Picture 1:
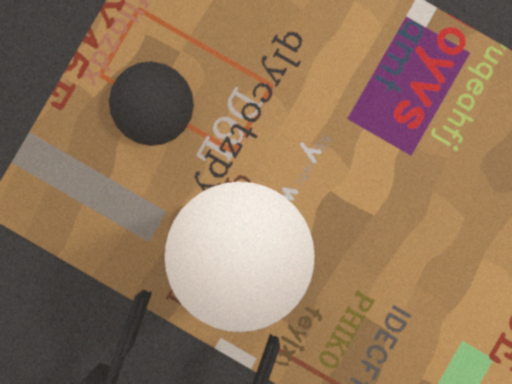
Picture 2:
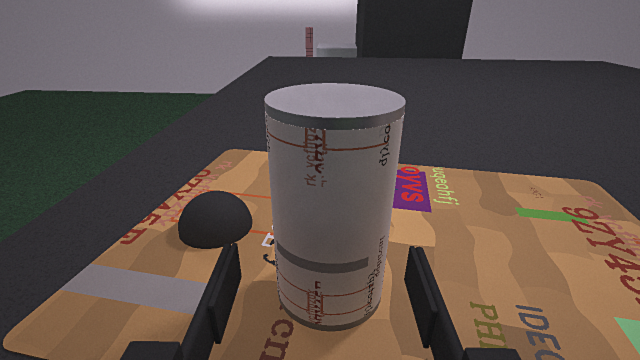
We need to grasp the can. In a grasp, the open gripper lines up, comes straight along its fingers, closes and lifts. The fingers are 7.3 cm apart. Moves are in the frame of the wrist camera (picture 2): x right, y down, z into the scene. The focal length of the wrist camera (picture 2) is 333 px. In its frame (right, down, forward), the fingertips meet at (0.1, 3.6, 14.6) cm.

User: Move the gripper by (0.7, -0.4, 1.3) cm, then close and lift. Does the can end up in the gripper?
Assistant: No.

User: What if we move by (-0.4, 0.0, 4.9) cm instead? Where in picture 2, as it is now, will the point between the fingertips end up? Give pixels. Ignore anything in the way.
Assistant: (315, 241)

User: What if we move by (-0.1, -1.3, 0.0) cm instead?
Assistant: (319, 232)
